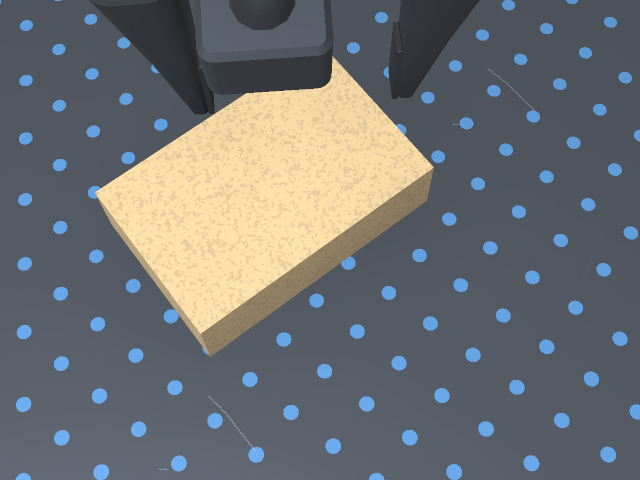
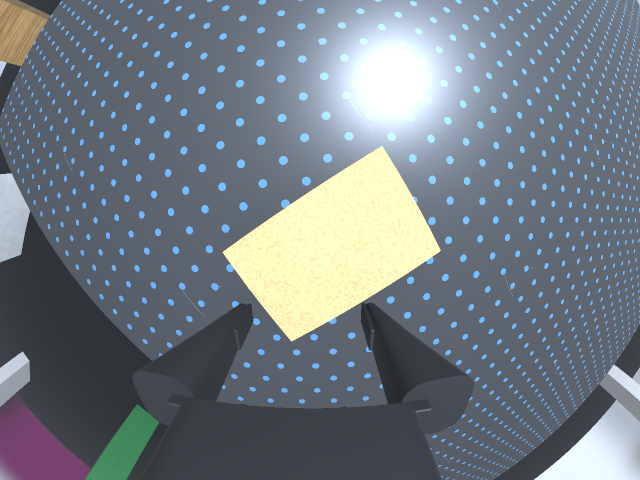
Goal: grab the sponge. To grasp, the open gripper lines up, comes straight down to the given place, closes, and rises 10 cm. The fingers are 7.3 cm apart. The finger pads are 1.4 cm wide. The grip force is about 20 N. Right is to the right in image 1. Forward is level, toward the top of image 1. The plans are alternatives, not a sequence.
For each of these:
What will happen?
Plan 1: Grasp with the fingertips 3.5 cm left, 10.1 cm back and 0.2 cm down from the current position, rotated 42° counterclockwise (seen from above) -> A finger hits the sponge on the way in.
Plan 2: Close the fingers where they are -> It slips out of the fingers as they lift.
